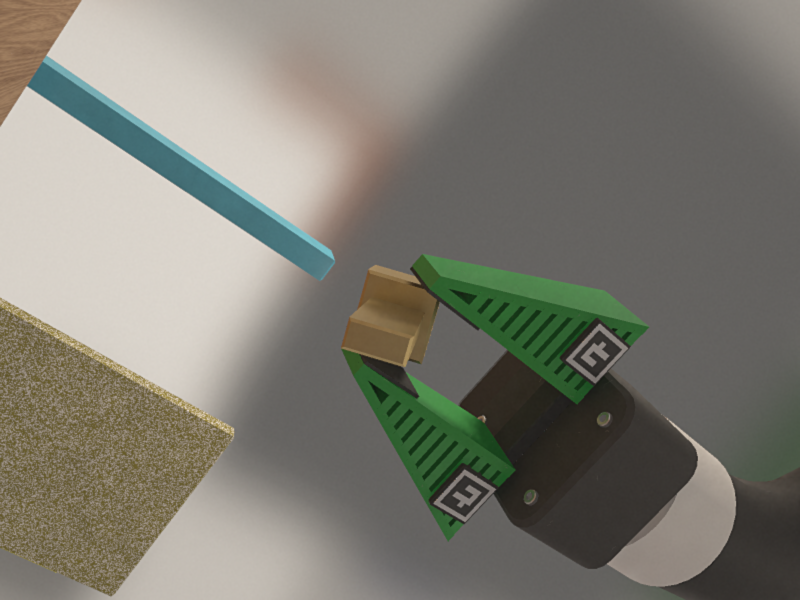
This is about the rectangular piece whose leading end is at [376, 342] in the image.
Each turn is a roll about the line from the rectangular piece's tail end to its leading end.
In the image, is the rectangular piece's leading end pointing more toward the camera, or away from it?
Toward
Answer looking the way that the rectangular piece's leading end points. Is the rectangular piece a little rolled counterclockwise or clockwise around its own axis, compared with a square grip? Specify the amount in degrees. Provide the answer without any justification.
Clockwise, 25°
